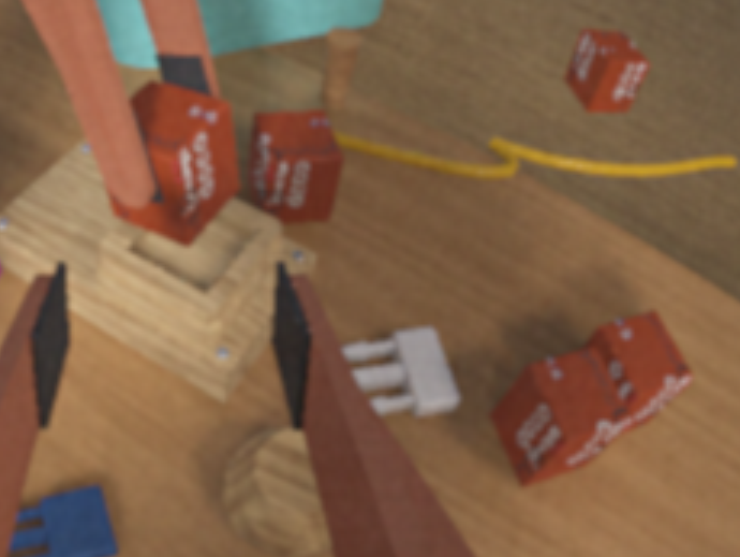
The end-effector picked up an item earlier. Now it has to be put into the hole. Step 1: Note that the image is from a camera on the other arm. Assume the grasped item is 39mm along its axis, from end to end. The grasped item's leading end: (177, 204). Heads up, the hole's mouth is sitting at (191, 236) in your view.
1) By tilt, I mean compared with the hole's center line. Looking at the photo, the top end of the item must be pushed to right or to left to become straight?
right

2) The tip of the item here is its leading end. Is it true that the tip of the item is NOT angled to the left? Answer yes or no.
yes

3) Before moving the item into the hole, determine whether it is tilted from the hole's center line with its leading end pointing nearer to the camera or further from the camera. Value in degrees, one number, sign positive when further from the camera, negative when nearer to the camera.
-2

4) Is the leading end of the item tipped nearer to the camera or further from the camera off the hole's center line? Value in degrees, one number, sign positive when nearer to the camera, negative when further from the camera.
2

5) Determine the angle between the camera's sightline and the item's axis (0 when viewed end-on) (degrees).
46

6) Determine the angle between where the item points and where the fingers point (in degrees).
12

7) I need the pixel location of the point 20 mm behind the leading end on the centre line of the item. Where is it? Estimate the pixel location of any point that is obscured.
(168, 160)

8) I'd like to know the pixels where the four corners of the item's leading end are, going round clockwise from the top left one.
(167, 165), (236, 191), (188, 247), (117, 217)

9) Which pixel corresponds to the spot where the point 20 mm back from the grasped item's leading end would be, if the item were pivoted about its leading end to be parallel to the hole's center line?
(177, 162)

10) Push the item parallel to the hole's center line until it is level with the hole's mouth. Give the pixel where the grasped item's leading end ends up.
(177, 229)

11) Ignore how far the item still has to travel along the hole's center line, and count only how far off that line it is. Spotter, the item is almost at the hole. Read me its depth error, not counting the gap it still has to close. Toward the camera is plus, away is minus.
-3.1 mm

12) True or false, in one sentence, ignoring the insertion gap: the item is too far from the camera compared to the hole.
True, it is too far from the camera.

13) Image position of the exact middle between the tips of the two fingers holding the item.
(172, 168)

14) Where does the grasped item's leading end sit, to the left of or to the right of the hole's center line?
left
